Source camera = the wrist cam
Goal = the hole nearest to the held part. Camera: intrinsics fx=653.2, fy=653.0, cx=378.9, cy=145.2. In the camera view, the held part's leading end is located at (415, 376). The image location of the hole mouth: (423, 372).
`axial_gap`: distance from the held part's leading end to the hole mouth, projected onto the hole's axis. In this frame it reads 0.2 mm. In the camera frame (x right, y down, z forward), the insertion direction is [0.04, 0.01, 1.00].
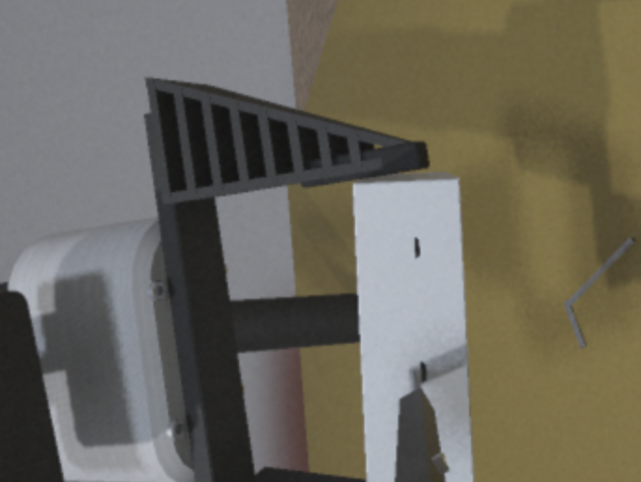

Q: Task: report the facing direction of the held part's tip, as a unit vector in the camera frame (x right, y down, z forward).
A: [0.03, -0.04, 1.00]
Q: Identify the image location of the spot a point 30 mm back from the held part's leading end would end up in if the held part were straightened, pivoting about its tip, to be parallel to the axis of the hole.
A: (418, 444)
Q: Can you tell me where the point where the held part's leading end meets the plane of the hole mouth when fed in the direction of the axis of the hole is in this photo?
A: (415, 376)
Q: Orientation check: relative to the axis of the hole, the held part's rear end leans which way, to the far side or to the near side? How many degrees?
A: Far side, 2.6 degrees
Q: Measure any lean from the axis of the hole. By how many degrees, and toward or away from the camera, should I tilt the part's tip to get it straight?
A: 2.6 degrees, away from the camera.
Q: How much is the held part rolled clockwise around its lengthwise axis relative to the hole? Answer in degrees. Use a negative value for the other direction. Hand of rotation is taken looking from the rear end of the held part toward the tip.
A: -27.5
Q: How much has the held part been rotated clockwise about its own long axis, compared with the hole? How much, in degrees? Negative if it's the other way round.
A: -27.5
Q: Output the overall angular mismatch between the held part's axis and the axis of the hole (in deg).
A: 2.6 degrees
